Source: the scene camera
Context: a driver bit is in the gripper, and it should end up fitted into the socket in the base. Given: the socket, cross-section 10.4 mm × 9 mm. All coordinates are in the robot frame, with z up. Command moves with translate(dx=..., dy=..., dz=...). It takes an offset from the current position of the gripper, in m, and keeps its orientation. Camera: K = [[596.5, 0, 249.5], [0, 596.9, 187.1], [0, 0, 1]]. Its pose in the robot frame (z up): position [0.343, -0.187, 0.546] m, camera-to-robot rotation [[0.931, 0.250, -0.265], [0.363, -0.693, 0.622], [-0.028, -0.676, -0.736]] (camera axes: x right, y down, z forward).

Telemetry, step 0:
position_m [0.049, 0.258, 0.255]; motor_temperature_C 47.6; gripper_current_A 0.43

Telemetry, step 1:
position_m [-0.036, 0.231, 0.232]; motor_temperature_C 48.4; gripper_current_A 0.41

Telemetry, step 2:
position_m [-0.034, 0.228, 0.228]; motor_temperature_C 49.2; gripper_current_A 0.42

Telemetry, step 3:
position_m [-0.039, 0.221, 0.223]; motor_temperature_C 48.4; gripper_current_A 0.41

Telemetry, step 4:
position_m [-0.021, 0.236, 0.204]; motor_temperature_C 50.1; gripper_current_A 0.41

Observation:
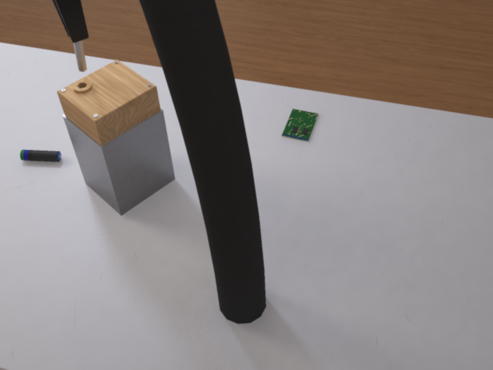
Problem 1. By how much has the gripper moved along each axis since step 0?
[-0.070, -0.022, -0.051]
